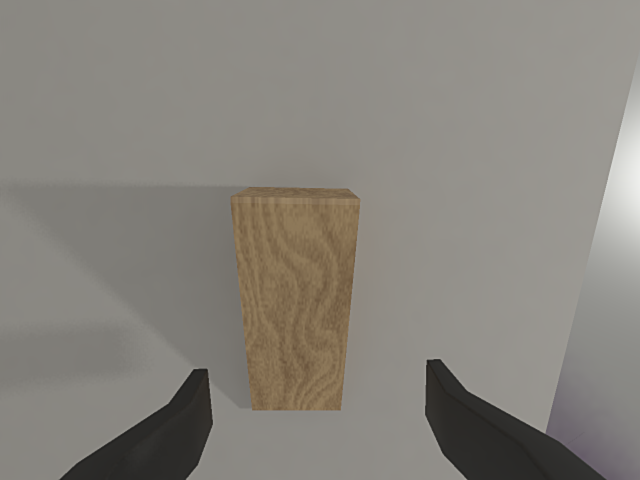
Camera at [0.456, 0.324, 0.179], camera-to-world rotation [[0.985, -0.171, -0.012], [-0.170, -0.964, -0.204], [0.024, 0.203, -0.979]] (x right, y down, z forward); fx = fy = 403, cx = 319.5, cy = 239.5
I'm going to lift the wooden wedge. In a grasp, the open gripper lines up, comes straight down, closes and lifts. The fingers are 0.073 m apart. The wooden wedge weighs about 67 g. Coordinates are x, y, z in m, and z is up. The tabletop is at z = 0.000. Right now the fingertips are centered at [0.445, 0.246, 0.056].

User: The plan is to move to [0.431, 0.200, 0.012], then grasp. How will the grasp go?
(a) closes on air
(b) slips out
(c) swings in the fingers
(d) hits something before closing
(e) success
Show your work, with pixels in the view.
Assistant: Open fingertips: [225, 435] and [381, 429]
Their height above the table: 0.012 m
Way in: clear.
Between the pads: nothing. They close 0.006 m short of it.
Answer: a

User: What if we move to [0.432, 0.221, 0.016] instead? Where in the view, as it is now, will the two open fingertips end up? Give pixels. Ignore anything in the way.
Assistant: [216, 399] and [378, 392]

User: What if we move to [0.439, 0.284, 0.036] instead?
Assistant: [183, 278] and [381, 271]
